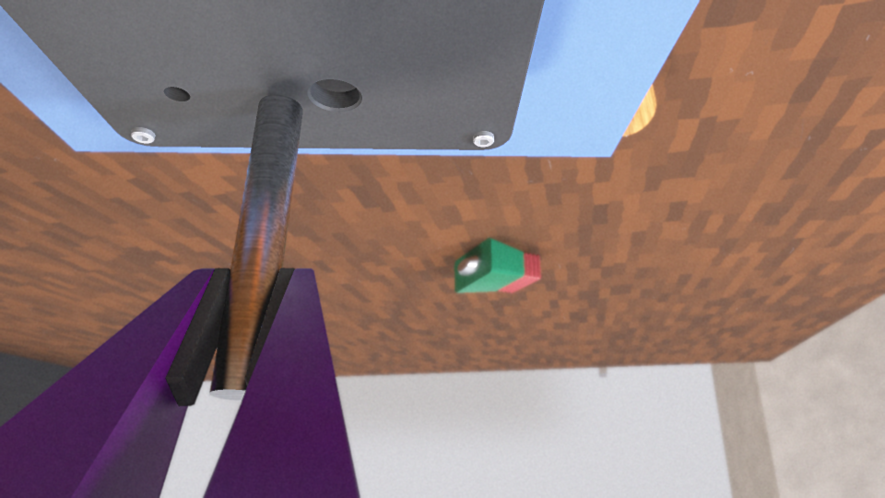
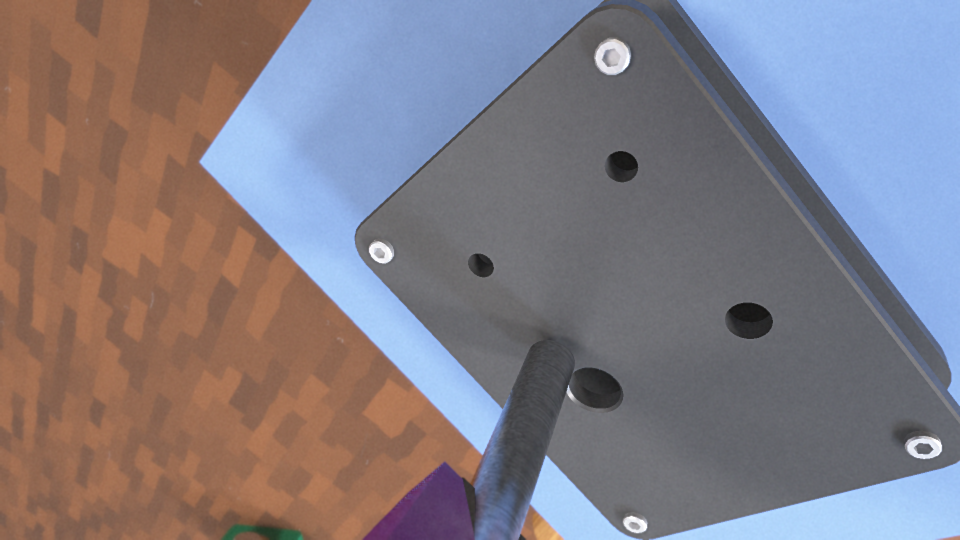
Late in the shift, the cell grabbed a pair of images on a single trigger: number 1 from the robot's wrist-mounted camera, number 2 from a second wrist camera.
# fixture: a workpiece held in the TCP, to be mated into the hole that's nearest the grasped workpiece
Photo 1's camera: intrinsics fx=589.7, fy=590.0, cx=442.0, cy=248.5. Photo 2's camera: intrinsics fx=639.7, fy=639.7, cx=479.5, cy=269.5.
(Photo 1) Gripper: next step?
Tilt the workpiece's tail end 4° away from the camera, pivoting on its leading end. Move the workpiece 8.7 mm right and 2.4 mm toward the camera. Then push it straight in.
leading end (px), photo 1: x=281, y=108
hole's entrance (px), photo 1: x=334, y=96
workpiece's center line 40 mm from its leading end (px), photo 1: x=247, y=334
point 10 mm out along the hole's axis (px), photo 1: x=331, y=146
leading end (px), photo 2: x=551, y=360
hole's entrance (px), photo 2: x=593, y=390
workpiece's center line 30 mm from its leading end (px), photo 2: x=492, y=513
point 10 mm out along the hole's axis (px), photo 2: x=578, y=435
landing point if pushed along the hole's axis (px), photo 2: x=555, y=350
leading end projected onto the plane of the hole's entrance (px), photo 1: x=282, y=96
